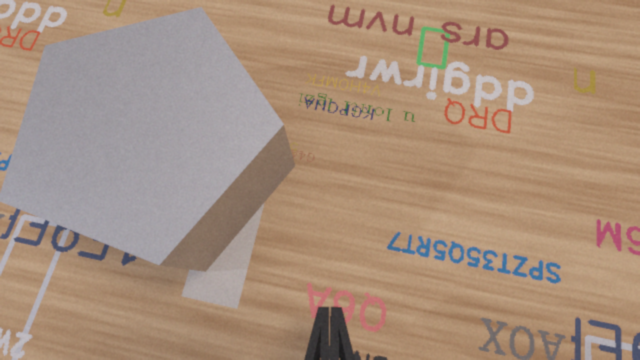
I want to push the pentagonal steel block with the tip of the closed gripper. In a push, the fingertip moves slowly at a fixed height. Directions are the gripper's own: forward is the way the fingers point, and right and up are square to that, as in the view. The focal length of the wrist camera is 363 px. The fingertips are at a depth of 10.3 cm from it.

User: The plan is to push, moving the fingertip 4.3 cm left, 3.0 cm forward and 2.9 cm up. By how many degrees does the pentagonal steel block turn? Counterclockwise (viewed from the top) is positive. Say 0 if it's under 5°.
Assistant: 0

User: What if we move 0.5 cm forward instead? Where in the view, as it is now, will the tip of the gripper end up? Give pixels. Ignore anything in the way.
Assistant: (329, 305)

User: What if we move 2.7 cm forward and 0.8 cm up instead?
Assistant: (330, 238)

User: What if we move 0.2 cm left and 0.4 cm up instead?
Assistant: (323, 309)
